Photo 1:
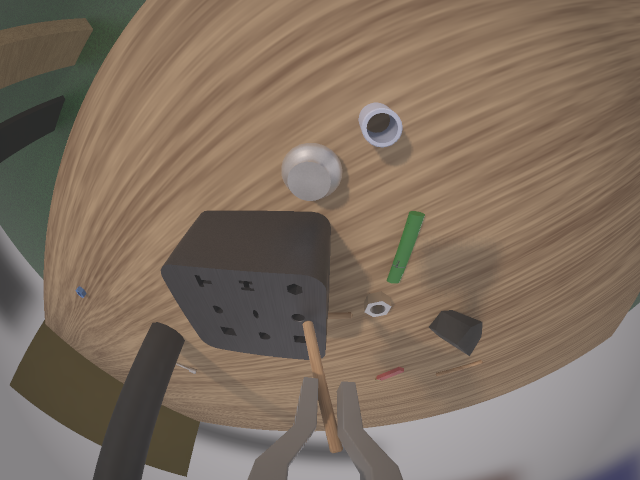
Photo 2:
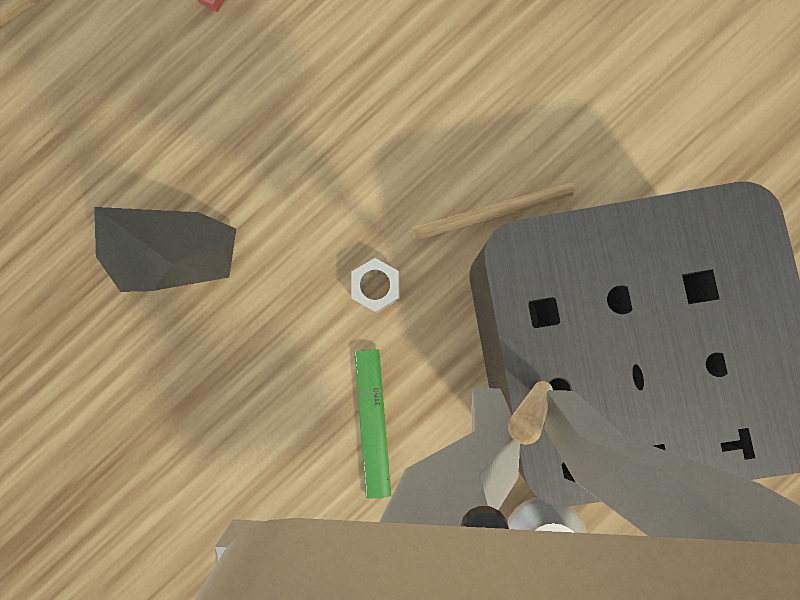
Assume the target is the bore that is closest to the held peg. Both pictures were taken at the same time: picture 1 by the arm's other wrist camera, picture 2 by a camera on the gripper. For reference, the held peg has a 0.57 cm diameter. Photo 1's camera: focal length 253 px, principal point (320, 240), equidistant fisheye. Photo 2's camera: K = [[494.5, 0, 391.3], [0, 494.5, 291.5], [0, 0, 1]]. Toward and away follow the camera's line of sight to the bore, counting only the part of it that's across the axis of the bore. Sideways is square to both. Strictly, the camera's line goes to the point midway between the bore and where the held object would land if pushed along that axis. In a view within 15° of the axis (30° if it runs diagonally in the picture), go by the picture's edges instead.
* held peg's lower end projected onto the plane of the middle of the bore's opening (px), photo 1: (307, 319)
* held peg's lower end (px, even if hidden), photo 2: (543, 390)
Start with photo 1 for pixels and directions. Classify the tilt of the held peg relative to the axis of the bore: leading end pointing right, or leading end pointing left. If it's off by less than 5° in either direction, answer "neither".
left
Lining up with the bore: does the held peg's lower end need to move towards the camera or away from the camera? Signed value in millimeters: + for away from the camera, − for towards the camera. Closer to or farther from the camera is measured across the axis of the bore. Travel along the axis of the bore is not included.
0
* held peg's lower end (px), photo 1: (307, 322)
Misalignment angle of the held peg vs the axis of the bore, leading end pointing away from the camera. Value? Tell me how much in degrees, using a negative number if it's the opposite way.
-1
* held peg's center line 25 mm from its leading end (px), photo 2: (538, 399)
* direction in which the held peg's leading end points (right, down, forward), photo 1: [-0.20, -0.64, 0.74]
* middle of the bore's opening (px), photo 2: (559, 389)
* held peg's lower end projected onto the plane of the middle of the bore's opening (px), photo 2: (541, 389)
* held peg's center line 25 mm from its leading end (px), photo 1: (316, 364)
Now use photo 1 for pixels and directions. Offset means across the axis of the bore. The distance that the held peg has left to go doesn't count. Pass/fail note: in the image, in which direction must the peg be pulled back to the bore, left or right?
Left
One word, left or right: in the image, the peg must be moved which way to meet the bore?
left
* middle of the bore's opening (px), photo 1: (298, 318)
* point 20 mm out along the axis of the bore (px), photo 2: (579, 397)
